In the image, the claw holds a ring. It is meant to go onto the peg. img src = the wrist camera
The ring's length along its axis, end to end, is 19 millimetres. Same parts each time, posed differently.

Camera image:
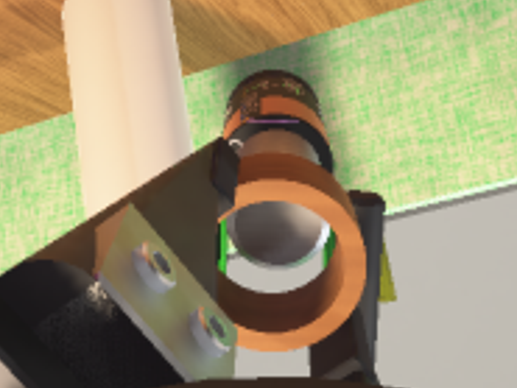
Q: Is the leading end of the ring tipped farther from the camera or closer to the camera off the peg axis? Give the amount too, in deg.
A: 0.0 deg
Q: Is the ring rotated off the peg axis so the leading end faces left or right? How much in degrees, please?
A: 0.0 deg
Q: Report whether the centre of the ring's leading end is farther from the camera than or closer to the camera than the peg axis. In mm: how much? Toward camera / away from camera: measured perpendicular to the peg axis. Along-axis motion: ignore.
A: 0.6 mm farther

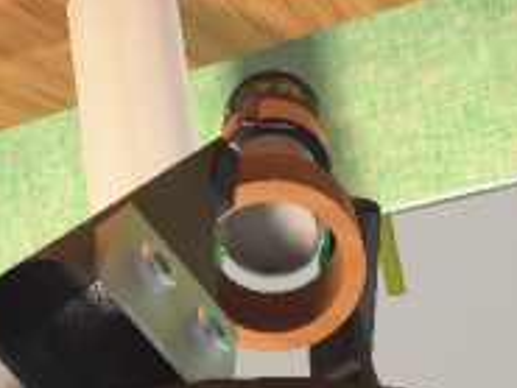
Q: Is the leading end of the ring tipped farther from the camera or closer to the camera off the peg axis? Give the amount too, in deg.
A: 0.0 deg
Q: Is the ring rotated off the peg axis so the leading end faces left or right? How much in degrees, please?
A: 0.0 deg
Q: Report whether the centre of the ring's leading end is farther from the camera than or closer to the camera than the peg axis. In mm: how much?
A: 0.0 mm

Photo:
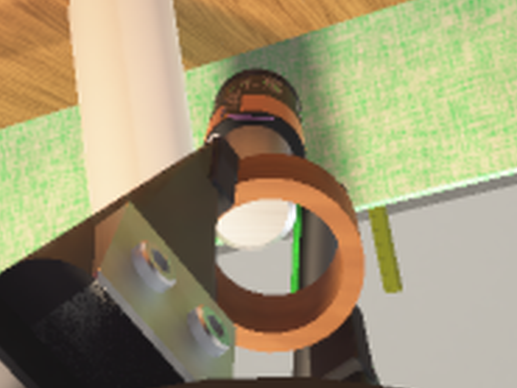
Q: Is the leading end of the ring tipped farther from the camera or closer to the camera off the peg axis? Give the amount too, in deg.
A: 1.9 deg farther
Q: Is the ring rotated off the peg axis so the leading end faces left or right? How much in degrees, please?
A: 1.5 deg right
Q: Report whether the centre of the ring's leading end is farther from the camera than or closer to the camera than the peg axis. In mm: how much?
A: 4.7 mm closer
